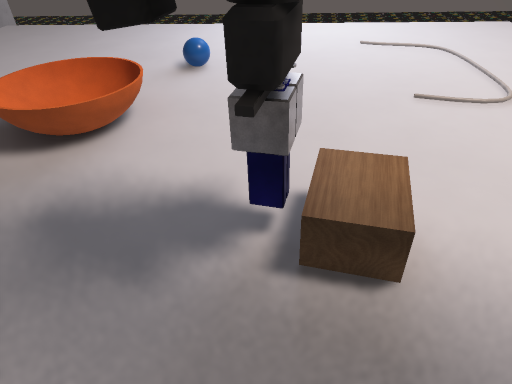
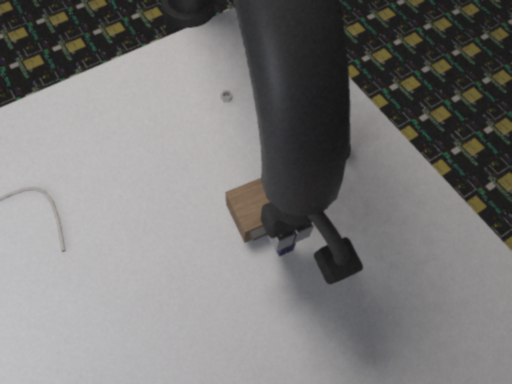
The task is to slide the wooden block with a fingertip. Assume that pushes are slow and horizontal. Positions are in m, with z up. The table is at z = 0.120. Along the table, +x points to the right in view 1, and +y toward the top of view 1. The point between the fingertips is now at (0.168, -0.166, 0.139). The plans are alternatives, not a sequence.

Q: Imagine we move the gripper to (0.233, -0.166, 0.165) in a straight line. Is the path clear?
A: No.

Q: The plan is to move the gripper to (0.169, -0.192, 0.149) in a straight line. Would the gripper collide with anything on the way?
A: No

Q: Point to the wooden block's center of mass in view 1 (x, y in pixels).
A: (355, 208)

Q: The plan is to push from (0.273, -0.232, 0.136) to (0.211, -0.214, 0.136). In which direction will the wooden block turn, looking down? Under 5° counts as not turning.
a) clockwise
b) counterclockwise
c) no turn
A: a

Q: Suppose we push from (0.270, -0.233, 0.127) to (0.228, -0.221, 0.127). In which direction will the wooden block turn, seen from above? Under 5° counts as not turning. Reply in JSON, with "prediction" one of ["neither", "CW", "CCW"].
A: {"prediction": "CW"}

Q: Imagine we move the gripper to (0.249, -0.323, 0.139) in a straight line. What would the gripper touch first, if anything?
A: The wooden block

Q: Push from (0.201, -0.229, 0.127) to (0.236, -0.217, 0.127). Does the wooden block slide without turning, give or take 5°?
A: No.

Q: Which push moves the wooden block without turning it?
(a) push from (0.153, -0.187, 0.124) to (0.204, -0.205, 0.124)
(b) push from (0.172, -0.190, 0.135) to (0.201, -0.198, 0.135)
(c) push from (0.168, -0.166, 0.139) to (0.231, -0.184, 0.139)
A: (c)

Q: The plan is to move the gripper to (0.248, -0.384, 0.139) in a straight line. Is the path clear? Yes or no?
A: No

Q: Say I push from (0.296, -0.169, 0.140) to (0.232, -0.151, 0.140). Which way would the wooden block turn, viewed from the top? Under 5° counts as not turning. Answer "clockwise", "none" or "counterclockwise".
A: counterclockwise
